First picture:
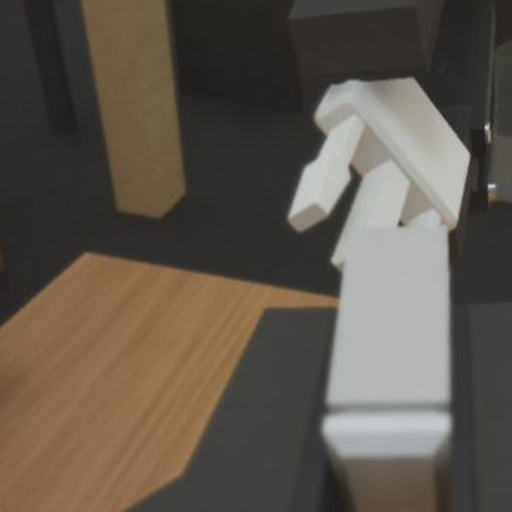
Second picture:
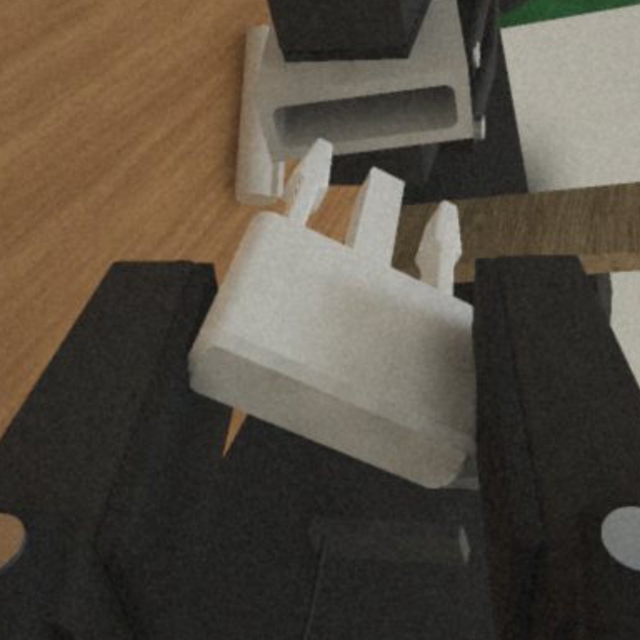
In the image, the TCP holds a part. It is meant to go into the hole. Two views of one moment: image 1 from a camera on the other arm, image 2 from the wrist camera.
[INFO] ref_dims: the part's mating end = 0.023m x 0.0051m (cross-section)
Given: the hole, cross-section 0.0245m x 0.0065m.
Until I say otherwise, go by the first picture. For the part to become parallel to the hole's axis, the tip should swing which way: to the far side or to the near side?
Far side
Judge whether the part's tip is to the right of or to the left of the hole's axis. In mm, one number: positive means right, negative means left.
-6.6
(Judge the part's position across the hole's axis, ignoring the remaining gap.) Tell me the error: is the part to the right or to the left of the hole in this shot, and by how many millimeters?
To the left, 6.6 millimeters
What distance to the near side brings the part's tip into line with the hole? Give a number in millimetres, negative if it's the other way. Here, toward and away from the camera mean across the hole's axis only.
-0.1
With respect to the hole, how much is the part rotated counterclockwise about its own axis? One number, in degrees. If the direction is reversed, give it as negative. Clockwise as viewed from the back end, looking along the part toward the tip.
-34.8
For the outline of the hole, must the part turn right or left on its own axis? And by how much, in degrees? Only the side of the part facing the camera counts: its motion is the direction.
34.8 deg right
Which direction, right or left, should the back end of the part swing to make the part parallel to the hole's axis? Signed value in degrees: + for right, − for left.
-8.2
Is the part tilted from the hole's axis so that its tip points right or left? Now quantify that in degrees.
8.2 deg left
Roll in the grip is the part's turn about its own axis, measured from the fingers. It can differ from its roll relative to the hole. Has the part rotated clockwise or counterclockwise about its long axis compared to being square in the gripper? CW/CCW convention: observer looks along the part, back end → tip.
Clockwise
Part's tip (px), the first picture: [356, 268]
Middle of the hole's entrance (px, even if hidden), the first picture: [406, 314]
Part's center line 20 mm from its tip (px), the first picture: [386, 181]
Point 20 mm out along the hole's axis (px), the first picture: [411, 208]
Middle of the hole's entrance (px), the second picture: [365, 117]
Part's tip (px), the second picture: [380, 187]
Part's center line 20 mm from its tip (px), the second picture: [362, 273]
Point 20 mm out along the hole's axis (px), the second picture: [362, 208]
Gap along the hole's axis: 7.1 mm
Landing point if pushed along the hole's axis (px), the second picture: [380, 157]
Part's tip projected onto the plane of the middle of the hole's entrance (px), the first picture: [352, 310]
